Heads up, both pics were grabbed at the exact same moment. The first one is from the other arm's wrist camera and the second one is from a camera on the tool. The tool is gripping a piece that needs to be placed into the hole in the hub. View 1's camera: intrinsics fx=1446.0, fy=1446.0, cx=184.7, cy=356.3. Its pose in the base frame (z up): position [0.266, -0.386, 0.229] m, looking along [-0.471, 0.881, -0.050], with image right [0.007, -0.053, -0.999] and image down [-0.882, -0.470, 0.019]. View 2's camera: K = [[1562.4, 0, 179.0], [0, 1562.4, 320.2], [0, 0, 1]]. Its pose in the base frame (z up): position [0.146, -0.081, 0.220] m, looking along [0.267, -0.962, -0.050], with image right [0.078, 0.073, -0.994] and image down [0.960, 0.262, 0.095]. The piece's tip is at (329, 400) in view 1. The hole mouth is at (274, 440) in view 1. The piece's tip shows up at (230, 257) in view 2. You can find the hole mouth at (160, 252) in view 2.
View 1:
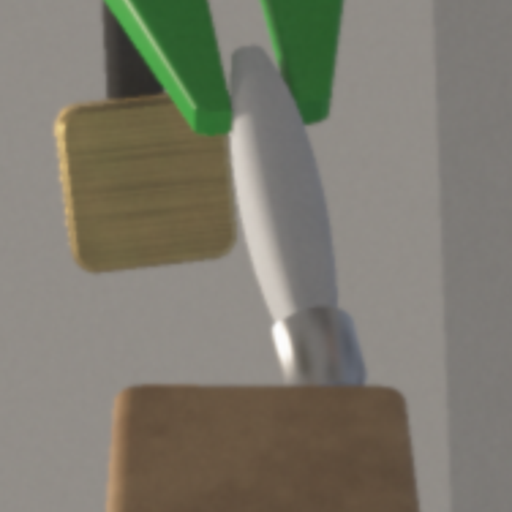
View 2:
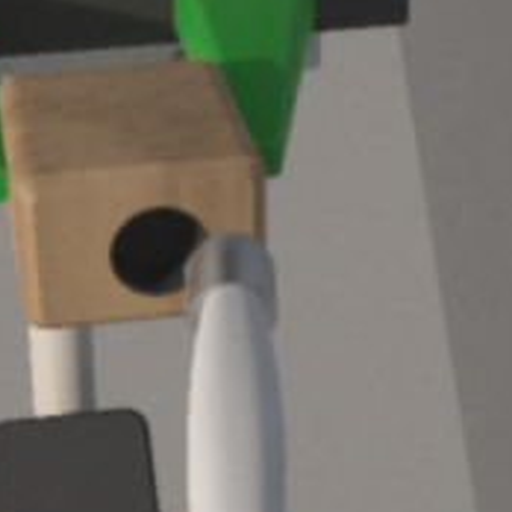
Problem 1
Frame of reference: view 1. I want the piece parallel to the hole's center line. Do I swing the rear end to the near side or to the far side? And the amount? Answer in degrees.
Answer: 13° to the far side
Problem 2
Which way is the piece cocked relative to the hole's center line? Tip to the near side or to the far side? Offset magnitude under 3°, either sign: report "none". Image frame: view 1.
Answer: Far side
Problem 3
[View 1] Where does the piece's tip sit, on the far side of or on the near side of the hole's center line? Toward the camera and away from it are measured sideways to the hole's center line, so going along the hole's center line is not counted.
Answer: Far side
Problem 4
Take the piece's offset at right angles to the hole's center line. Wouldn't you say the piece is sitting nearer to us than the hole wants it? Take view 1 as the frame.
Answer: No
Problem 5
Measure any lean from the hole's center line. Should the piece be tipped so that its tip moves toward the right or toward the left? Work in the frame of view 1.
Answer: Its tip should move toward the left.
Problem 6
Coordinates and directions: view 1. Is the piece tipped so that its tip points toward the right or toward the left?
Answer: Its tip points toward the right.
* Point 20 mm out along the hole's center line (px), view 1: (269, 310)
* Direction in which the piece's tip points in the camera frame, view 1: [0.15, 0.83, -0.54]
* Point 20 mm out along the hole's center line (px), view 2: (188, 343)
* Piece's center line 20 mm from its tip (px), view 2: (234, 389)
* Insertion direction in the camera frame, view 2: [-0.16, -0.52, 0.84]
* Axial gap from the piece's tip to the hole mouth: 9.7 mm
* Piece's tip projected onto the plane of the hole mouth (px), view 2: (215, 216)
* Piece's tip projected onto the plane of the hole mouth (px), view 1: (333, 466)
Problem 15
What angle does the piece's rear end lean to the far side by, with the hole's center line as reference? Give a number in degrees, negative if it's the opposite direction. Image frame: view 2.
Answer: 9
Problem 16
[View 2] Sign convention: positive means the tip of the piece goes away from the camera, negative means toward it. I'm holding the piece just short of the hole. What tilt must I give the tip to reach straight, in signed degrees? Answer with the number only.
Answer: 9
